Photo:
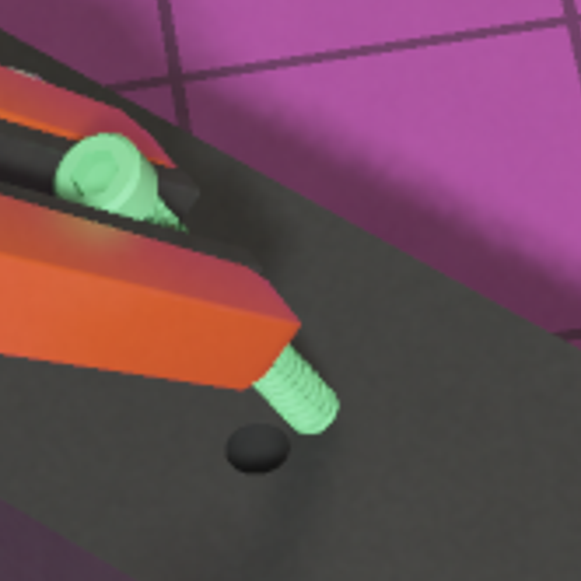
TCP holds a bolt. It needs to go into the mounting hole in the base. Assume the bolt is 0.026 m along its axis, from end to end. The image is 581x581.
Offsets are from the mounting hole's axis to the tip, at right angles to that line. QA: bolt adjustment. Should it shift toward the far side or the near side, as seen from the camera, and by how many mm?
Near side, 1.5 mm
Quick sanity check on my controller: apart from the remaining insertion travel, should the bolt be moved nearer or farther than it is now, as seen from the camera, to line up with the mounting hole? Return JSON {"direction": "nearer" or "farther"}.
{"direction": "nearer"}
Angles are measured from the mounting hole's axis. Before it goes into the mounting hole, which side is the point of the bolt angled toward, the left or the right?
It's angled toward the right.
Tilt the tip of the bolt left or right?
Left
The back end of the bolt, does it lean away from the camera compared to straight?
No
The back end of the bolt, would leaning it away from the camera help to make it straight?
Yes
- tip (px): [314, 411]
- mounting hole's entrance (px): [257, 448]
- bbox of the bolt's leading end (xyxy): [289, 387, 338, 435]
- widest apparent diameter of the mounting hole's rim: 65 px
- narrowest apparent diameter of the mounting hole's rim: 51 px
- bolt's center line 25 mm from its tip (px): [107, 186]
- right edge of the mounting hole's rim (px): [289, 443]
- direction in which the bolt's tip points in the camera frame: [0.31, 0.29, 0.91]
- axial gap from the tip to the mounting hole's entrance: 0.6 mm
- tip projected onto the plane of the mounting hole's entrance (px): [315, 418]
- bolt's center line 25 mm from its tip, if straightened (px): [261, 87]
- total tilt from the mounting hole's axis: 21°
